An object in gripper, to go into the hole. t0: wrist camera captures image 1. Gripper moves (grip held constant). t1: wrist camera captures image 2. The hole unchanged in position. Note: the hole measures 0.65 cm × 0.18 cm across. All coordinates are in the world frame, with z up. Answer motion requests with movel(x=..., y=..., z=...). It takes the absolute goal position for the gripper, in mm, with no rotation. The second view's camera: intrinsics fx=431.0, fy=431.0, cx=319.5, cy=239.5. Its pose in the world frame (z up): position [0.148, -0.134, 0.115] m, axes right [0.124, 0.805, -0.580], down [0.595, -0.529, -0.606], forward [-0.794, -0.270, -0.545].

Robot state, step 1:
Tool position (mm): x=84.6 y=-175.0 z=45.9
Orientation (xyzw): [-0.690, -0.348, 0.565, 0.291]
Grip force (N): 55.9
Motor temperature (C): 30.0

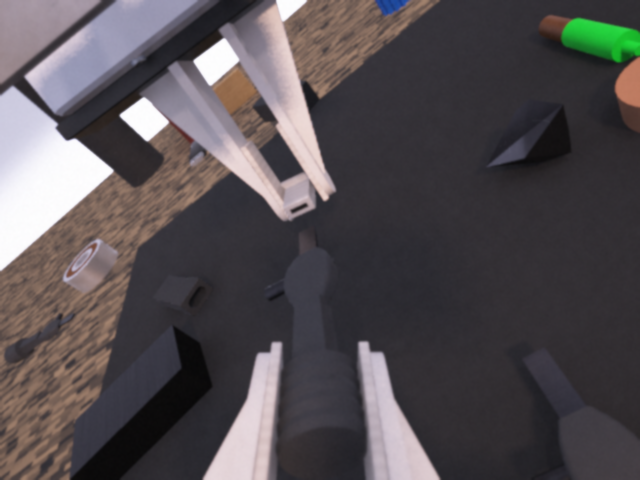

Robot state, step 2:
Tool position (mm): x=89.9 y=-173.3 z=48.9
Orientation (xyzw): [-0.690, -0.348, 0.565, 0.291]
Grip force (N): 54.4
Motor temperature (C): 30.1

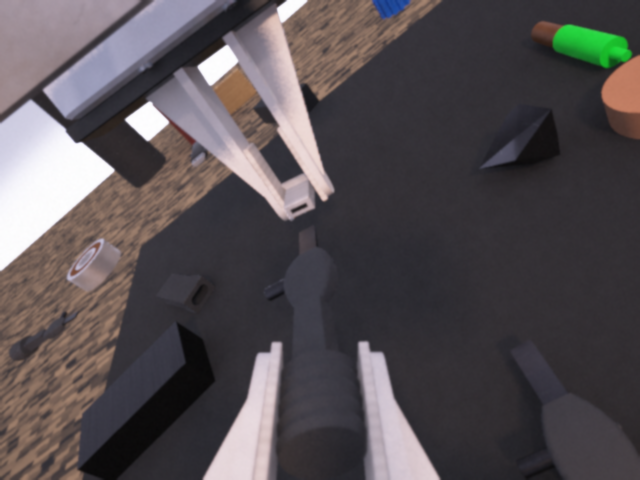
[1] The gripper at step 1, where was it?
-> x=84.6 y=-175.0 z=45.9
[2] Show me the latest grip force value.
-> 54.4 N
